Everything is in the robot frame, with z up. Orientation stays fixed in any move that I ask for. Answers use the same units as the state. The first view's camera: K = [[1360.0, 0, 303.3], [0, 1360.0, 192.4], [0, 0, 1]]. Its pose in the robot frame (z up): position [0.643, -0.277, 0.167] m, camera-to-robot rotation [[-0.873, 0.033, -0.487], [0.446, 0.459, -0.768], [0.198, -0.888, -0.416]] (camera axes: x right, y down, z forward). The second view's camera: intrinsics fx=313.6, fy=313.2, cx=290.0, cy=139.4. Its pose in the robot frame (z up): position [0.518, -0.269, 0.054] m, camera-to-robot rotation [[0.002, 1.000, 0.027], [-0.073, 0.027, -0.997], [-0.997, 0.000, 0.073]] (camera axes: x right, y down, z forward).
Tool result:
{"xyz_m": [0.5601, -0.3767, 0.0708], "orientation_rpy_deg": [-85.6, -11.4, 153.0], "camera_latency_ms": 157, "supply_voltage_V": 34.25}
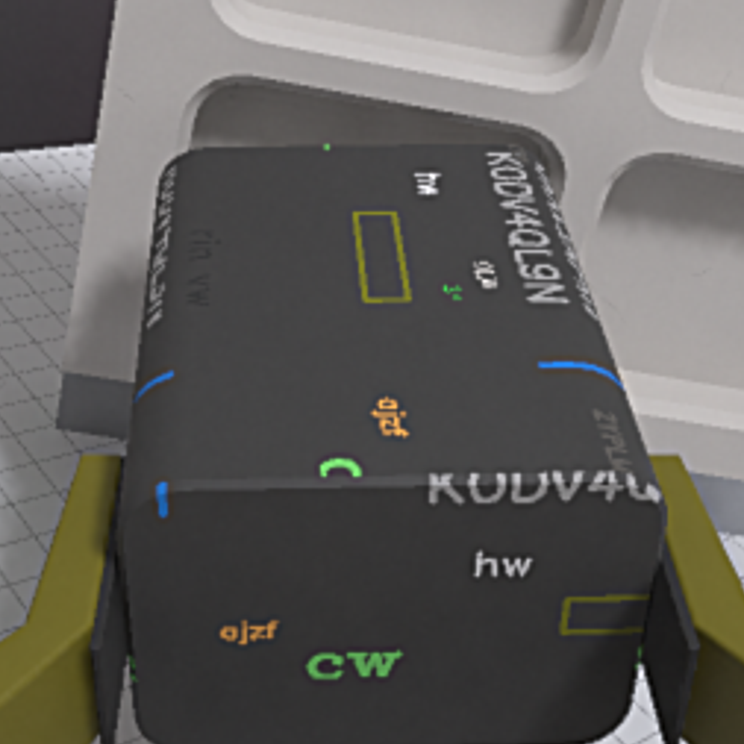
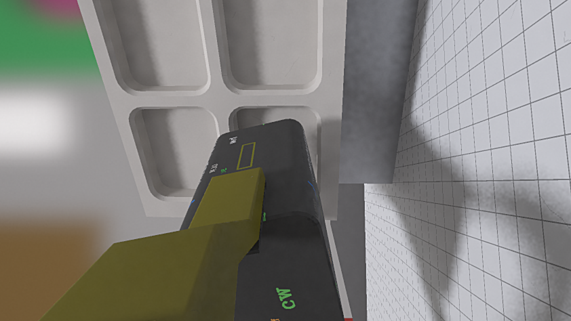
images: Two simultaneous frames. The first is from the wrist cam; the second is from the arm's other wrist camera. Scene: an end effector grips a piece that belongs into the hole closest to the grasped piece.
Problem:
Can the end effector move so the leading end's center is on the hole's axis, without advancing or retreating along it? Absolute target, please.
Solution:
[0.5587, -0.3760, 0.0693]
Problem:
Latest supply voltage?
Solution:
34.25 V
